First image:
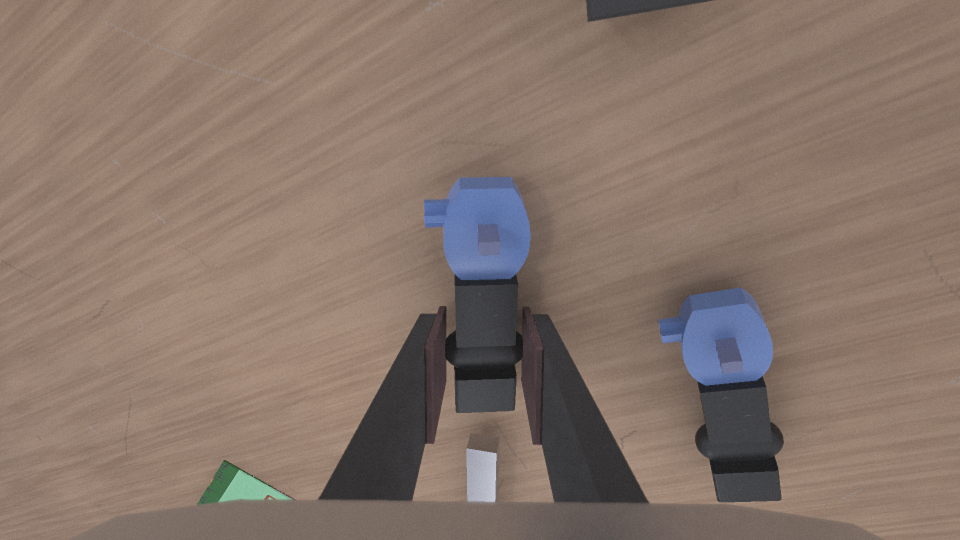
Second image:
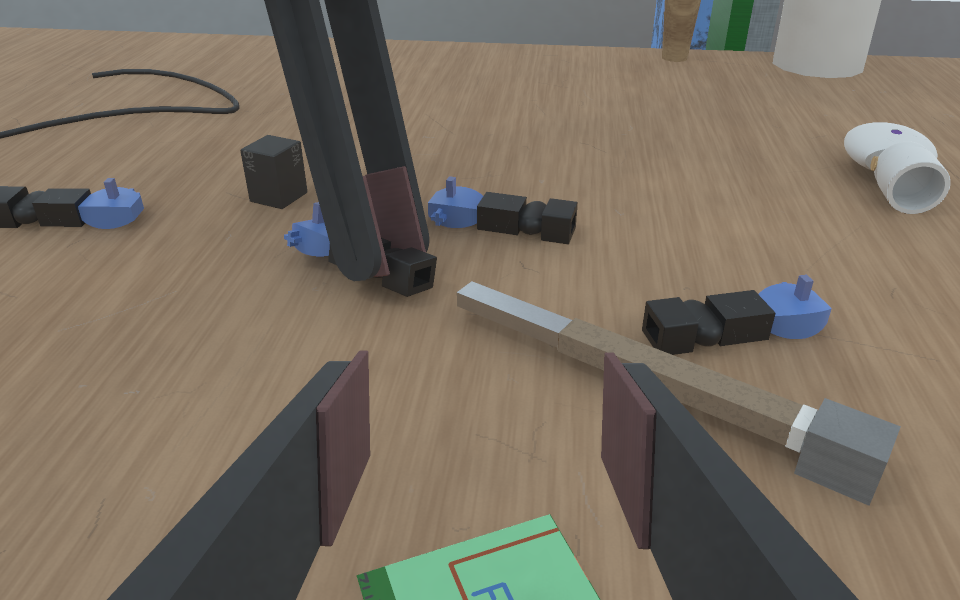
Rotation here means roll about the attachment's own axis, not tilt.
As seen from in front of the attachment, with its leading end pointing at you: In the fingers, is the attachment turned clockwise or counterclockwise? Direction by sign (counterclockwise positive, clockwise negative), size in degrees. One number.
-3.8

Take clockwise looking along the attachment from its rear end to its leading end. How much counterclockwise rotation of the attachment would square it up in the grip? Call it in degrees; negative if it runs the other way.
-3.8

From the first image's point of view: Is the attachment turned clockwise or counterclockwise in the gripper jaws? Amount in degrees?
Counterclockwise, 3.8°

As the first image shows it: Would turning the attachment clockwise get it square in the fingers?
Yes
